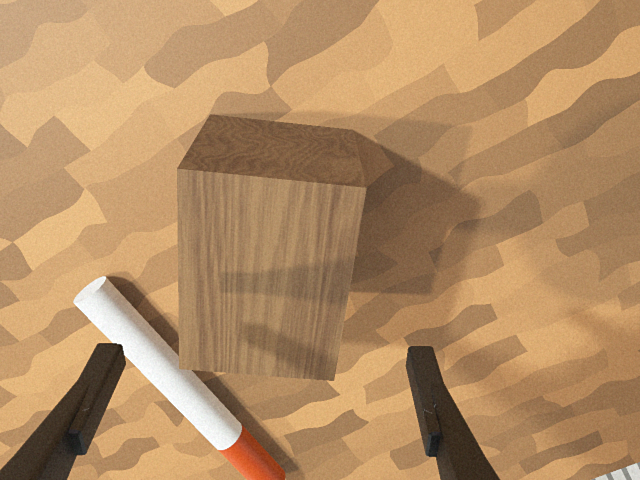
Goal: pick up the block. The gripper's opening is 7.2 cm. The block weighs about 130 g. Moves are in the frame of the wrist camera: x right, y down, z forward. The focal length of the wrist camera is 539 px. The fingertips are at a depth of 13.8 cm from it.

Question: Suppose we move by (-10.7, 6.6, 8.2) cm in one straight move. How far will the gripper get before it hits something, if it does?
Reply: All the way

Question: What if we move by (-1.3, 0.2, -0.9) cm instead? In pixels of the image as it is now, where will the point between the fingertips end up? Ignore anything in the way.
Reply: (208, 370)

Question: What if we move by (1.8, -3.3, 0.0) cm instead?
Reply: (337, 225)

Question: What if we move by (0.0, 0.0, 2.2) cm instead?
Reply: (273, 339)
